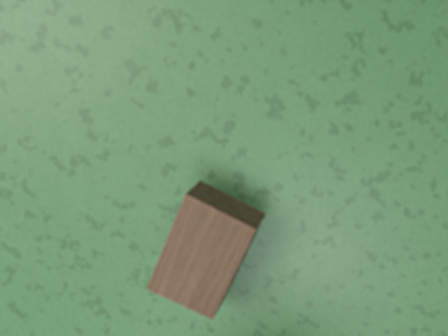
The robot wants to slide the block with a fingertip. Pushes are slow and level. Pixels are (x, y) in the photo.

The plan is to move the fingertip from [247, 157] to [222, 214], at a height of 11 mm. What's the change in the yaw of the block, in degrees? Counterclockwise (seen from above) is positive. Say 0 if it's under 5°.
0
